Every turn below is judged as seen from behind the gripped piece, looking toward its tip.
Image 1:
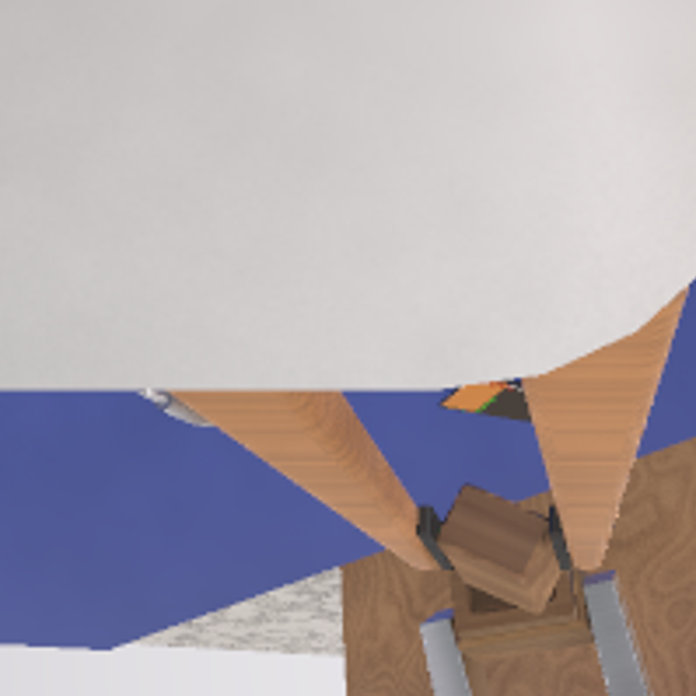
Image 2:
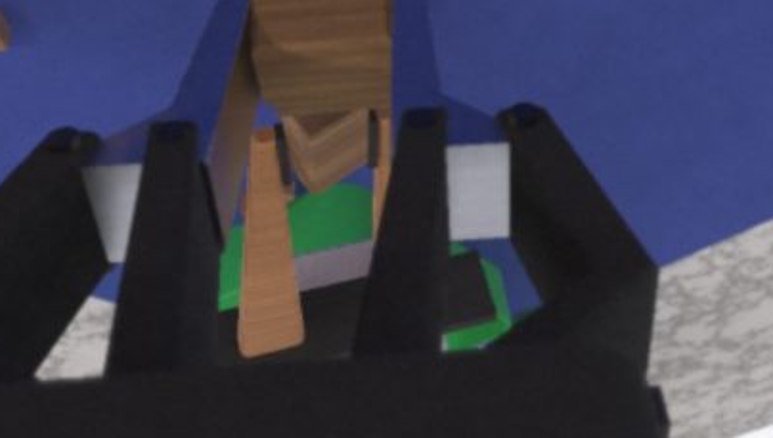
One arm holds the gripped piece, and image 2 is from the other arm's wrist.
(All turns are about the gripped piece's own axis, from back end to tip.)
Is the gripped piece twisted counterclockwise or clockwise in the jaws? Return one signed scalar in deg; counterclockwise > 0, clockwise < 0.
-24
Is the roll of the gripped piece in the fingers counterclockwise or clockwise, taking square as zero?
clockwise
